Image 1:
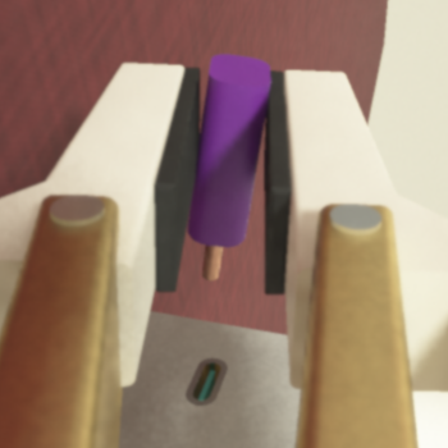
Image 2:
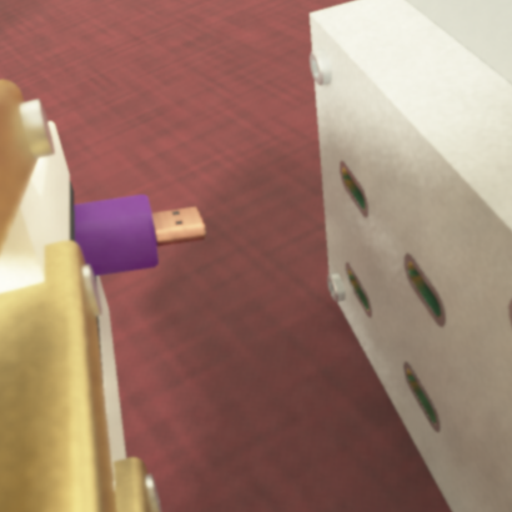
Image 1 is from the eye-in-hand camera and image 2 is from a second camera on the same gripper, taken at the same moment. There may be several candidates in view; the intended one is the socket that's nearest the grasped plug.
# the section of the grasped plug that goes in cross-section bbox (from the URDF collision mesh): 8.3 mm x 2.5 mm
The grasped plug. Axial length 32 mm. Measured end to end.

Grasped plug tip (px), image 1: (211,265)
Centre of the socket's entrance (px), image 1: (207,381)
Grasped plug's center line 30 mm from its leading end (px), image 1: (238,81)
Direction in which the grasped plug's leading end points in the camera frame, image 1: [-0.17, 0.91, 0.38]
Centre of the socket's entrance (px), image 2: (353,188)
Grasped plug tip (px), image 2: (201,222)
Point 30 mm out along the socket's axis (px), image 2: (145,243)
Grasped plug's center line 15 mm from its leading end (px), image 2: (97,237)
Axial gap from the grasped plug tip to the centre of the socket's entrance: 21.5 mm
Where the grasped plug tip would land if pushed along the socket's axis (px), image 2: (350,183)
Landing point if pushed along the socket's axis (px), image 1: (209,375)
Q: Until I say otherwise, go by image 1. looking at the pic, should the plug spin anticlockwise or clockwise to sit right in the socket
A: clockwise
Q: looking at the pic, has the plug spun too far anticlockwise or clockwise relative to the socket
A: anticlockwise
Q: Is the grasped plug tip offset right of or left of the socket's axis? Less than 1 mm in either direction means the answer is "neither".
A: neither
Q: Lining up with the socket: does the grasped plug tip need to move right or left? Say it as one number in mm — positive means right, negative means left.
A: -0.4
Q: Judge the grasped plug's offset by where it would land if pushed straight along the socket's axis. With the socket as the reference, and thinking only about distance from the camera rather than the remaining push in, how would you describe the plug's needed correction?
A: Closer to the camera
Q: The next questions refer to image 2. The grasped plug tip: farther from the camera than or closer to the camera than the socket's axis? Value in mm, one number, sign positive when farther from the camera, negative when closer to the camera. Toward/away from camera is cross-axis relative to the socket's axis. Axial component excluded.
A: 1.1
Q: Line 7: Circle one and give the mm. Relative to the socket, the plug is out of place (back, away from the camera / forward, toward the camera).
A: Back, away from the camera, 1.1 mm
